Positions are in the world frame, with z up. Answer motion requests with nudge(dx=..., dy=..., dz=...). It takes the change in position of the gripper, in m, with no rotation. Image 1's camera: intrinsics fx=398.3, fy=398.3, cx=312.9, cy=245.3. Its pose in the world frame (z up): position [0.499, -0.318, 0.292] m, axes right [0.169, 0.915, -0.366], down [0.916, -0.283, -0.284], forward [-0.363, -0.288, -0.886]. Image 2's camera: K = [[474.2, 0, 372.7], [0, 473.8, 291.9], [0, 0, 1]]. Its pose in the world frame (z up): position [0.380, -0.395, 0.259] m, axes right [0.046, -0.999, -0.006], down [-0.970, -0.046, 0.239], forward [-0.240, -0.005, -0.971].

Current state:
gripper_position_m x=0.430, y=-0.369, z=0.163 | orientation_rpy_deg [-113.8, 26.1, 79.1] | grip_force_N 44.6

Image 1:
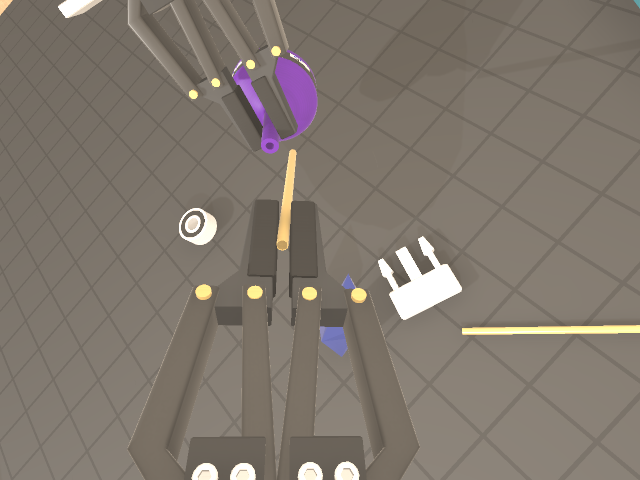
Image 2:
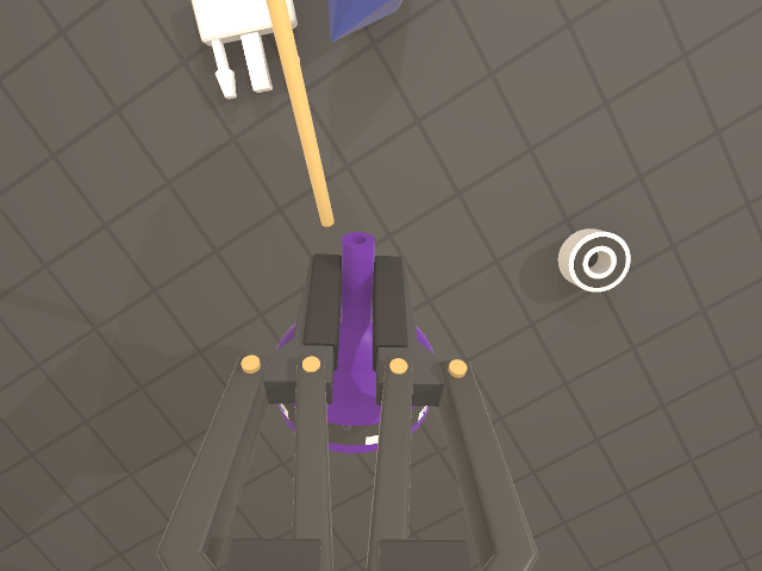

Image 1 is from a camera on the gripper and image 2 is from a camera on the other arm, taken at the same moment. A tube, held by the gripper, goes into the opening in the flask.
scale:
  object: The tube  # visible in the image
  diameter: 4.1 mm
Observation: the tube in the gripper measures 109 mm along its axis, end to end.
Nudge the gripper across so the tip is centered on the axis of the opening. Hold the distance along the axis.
nudge(dx=-0.003, dy=-0.010, dz=0.008)
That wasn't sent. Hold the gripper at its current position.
nudge(dx=0.000, dy=0.000, dz=0.000)
